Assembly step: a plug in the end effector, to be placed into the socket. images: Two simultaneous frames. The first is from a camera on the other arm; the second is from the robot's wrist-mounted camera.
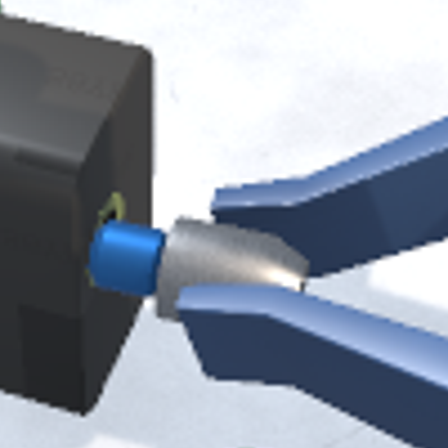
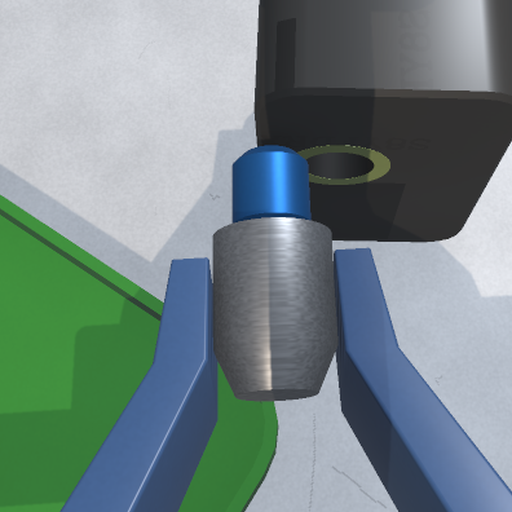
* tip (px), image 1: (95, 251)
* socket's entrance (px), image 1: (105, 240)
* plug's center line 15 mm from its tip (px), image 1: (174, 268)
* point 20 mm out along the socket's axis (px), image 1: (203, 266)
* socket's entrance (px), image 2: (338, 166)
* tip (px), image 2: (269, 155)
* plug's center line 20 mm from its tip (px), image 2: (273, 273)
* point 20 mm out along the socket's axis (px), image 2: (338, 275)
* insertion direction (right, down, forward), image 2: [0.01, -0.90, 0.43]
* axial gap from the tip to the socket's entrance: 0.0026 m
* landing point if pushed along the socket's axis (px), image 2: (270, 141)
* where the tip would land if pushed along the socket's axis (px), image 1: (82, 247)
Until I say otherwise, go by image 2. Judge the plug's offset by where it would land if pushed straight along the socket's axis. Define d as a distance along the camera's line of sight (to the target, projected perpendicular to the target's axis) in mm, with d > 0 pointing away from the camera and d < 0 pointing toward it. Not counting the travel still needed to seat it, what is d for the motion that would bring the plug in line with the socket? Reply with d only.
10.5
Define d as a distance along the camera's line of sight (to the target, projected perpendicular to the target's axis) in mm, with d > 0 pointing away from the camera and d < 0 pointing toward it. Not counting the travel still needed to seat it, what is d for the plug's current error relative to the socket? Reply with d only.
-10.5
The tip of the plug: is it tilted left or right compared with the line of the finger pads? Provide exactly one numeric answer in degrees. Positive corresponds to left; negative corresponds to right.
-1
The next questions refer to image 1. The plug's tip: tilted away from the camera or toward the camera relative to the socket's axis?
toward
